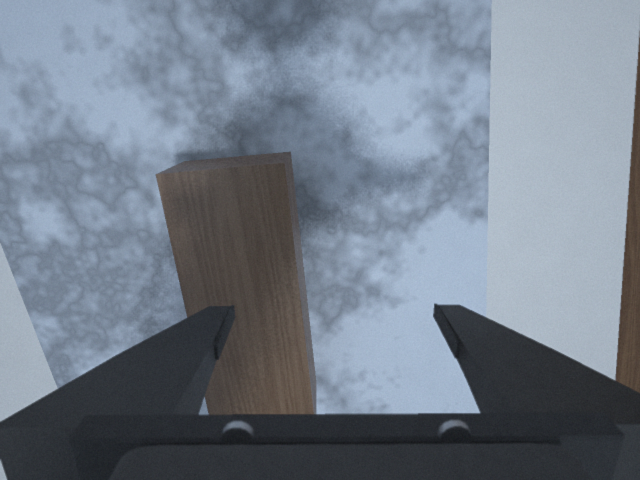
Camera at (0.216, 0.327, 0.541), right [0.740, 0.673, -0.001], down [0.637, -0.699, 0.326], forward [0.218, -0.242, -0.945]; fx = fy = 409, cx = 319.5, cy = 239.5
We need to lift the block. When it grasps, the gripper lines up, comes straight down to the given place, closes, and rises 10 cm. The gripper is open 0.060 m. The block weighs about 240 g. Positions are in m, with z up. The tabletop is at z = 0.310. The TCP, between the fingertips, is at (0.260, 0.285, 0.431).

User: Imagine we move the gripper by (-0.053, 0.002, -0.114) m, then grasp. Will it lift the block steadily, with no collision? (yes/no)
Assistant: no
